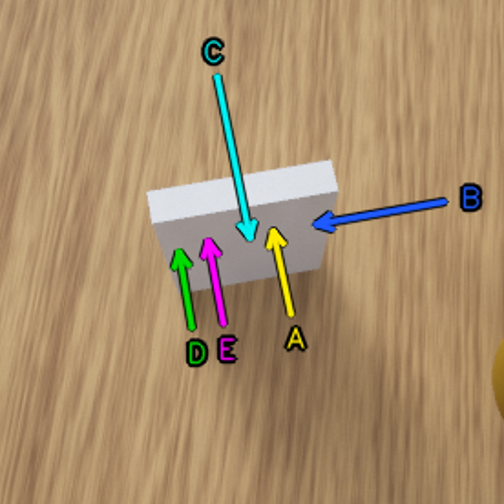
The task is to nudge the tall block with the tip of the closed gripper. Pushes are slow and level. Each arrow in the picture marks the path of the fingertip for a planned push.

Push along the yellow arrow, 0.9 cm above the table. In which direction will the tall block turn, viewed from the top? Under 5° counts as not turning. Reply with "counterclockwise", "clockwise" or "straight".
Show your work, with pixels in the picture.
The push goes from [291, 314] to [273, 231].
In the picture, it goes mostly up.
The center of mass is at [245, 235]. Projected to the push's height, it's at [246, 261].
The push's line passes right of the center of mass.
Pushing up, right of the center of mass, turns it counterclockwise.
Answer: counterclockwise
